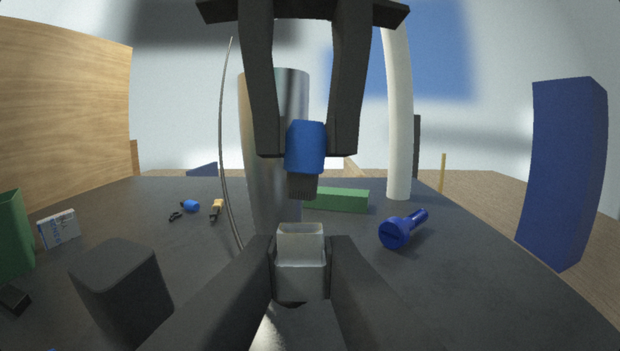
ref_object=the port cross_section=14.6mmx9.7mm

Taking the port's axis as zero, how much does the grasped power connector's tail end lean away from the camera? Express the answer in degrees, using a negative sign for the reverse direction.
-5

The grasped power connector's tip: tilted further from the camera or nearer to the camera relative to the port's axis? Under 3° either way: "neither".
Further

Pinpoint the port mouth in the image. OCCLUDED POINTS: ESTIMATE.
(300, 227)

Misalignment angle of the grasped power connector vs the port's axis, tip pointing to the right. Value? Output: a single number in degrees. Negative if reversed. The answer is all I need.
-6

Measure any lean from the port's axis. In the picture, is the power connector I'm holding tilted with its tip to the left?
Yes

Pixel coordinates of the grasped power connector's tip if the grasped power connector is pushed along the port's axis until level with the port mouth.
(300, 215)

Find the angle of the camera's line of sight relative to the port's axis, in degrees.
69

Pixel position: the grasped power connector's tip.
(300, 197)

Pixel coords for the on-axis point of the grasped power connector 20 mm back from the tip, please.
(305, 152)

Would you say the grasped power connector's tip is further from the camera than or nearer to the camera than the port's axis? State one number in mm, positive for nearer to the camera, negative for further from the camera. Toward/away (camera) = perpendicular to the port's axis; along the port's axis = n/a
-16.1

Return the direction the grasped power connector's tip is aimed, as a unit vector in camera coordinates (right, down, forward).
[-0.10, 0.98, 0.20]
